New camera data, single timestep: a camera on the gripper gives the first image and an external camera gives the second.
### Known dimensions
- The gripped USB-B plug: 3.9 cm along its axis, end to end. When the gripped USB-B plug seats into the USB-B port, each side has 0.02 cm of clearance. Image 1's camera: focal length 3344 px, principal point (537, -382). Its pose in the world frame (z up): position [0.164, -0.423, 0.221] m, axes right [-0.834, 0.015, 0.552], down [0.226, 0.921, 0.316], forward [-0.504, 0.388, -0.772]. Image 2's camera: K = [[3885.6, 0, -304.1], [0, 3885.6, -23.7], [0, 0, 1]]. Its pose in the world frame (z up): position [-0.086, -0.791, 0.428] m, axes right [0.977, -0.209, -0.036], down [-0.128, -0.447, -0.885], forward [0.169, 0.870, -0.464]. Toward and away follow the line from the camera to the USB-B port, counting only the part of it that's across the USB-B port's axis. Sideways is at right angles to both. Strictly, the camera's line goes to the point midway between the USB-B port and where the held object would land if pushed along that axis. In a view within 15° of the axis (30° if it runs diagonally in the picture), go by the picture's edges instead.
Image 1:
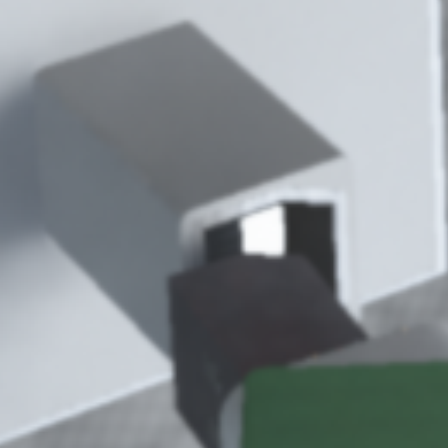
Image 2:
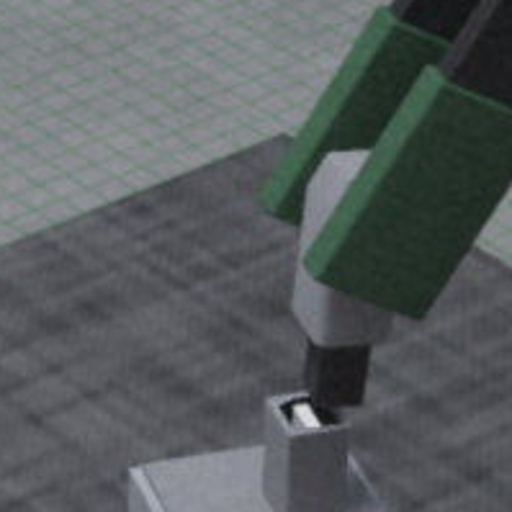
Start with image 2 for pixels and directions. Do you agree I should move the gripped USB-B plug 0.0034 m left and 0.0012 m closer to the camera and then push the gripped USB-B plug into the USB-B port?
Not yet. Swing the gripped USB-B plug's tail end 4 degrees left and 3 degrees closer to the camera, pivoting on its tip. Then make that move, and guide it straight in.
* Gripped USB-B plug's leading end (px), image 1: (236, 319)
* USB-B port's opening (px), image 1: (272, 273)
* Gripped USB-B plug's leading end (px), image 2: (330, 394)
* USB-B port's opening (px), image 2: (307, 412)
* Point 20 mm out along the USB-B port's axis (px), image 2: (312, 301)
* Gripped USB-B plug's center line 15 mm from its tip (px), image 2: (342, 308)
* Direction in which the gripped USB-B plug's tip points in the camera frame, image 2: [-0.05, 0.90, 0.42]
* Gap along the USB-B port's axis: 0.0027 m
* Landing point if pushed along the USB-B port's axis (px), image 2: (329, 409)
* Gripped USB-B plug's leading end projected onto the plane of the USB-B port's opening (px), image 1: (211, 294)
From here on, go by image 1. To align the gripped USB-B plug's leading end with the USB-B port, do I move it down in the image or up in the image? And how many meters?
Up, 0.0029 m
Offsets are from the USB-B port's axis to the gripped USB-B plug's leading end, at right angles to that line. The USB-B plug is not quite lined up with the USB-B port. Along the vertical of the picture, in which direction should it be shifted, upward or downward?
Upward
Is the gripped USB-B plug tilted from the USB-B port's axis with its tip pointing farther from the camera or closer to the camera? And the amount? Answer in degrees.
Farther, 2 degrees
